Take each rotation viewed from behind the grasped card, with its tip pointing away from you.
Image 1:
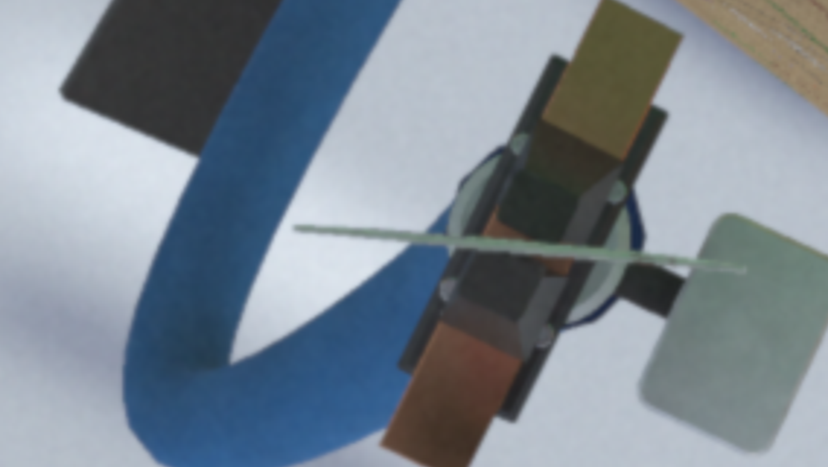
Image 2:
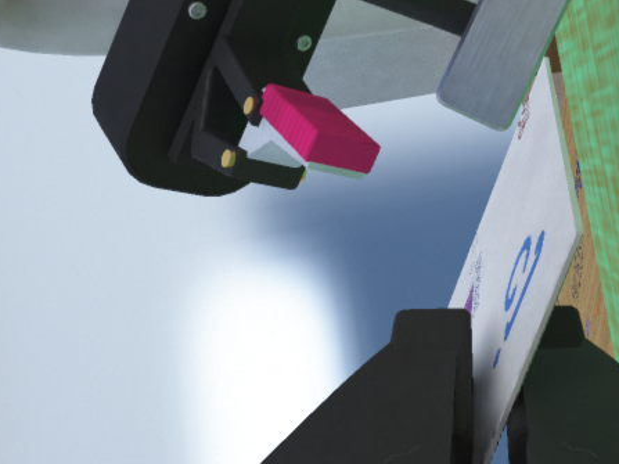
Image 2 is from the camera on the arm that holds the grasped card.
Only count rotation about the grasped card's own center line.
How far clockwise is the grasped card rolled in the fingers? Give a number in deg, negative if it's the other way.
21

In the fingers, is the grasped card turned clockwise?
yes
